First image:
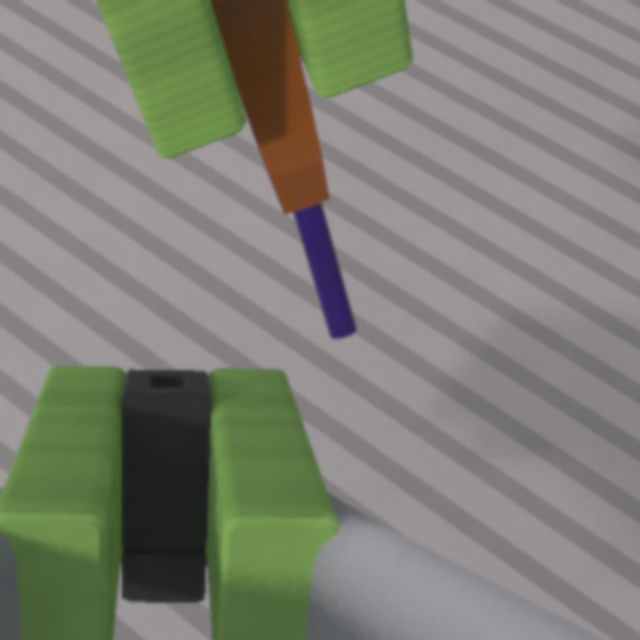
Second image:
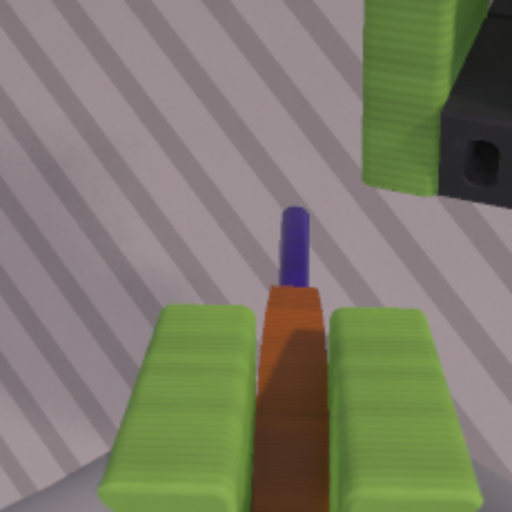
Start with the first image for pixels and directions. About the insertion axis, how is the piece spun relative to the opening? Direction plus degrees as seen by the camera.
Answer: CW 6°
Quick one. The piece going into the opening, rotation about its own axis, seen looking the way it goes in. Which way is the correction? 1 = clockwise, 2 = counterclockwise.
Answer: 2
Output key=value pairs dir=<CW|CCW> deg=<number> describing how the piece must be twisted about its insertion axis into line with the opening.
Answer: dir=CCW deg=6
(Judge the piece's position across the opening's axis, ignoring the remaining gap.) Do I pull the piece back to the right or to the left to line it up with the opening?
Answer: left
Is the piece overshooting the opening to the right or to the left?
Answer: right
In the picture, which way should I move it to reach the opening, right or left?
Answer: left
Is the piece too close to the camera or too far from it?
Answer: Too far
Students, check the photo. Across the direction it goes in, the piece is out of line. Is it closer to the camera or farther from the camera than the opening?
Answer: Farther
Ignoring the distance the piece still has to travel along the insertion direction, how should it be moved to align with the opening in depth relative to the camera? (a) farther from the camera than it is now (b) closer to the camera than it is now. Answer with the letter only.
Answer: b
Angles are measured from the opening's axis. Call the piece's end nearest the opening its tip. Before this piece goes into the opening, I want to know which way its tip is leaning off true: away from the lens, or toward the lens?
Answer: Away from the lens
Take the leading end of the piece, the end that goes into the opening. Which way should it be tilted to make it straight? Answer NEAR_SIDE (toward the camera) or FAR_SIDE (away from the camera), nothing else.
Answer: NEAR_SIDE
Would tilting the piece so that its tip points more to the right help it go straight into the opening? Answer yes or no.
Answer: no
